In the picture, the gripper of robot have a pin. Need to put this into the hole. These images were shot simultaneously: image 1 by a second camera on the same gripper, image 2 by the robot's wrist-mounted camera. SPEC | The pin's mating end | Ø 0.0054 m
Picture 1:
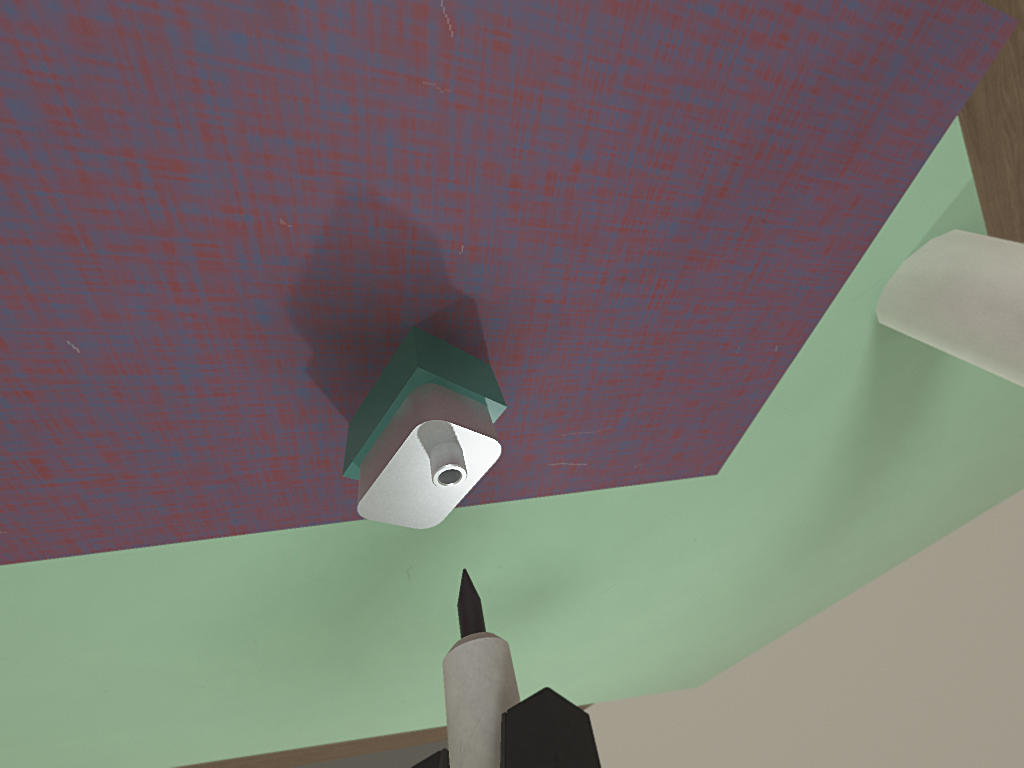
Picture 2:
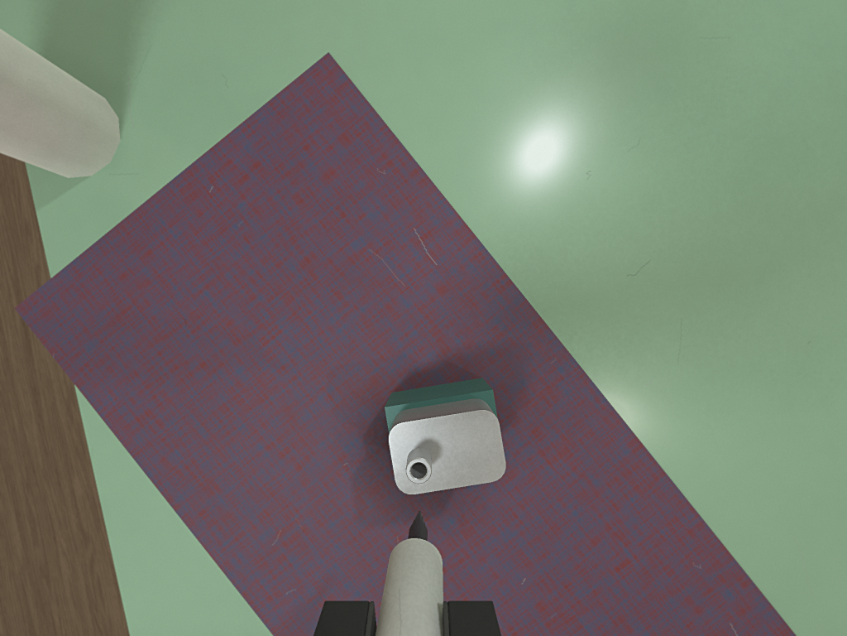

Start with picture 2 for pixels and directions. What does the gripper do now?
Swing the pin's tail end 4° toward the viewer, pivoting on its tip. Move the pin 1.1 mm to the left and 1.0 mm away from the viewer. Then slide it straight in.
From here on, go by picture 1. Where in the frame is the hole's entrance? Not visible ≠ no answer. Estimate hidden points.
(450, 477)
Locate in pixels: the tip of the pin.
(464, 569)
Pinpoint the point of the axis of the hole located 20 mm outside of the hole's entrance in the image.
(460, 537)
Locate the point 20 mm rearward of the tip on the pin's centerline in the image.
(477, 662)
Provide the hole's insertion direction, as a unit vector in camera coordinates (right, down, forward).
[-0.26, -0.57, 0.78]
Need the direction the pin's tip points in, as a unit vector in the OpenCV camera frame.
[-0.24, -0.52, 0.82]
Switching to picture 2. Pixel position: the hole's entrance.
(418, 471)
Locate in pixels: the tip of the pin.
(419, 512)
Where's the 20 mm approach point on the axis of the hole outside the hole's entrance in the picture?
(417, 500)
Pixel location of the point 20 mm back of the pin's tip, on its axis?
(415, 568)
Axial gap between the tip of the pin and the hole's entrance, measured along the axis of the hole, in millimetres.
27.6 mm
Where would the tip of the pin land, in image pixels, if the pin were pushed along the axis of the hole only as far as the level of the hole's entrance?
(421, 468)
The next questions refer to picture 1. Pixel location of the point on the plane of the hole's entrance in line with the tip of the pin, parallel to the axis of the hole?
(449, 481)
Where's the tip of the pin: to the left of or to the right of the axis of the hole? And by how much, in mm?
0.2 mm left
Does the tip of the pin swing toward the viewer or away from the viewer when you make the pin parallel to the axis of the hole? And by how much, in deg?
4° toward
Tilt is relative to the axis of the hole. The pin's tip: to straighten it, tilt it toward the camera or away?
Toward, by 4°.
